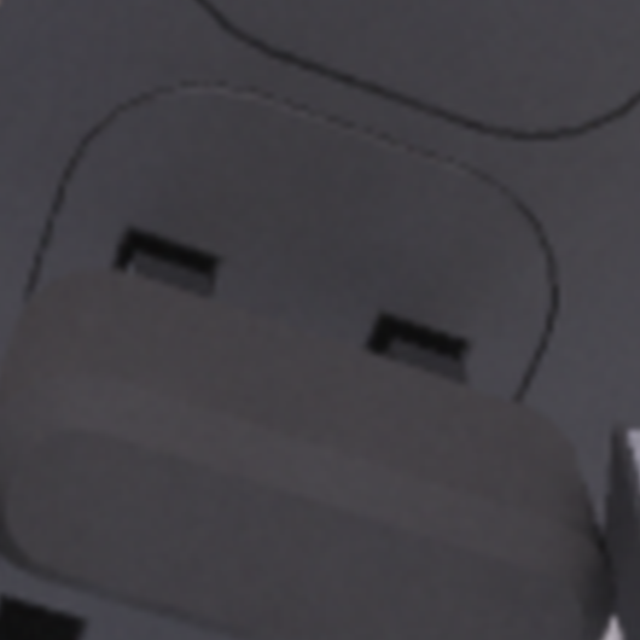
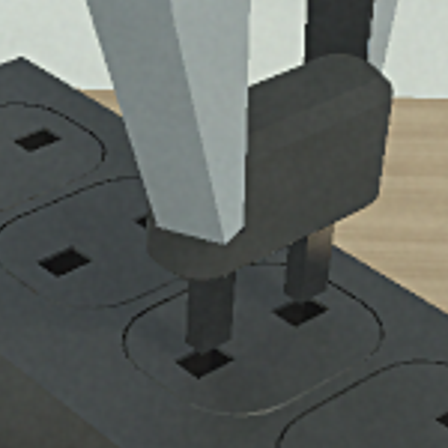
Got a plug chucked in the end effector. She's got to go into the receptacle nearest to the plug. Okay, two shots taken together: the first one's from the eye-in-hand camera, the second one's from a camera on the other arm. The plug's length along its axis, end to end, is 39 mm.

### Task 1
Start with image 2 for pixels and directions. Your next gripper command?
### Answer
It's lined up and straight, so guide it straight in.
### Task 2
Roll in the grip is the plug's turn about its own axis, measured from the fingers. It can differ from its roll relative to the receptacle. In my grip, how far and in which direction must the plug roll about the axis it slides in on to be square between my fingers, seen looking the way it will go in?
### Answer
20° counterclockwise
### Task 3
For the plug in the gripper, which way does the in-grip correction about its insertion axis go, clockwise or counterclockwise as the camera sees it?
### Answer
counterclockwise
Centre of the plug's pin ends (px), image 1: (293, 327)
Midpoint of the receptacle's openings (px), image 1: (289, 316)
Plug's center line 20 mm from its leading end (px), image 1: (296, 438)
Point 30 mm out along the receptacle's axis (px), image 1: (294, 488)
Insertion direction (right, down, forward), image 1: [-0.02, -0.50, 0.87]
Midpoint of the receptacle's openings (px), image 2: (253, 334)
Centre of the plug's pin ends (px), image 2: (257, 318)
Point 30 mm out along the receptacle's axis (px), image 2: (265, 174)
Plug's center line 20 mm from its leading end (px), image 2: (266, 212)
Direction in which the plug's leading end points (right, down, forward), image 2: [-0.03, 0.70, 0.71]
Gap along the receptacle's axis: 3.6 mm
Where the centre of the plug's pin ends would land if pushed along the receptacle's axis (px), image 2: (256, 336)
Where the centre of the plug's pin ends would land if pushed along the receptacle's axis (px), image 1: (293, 309)
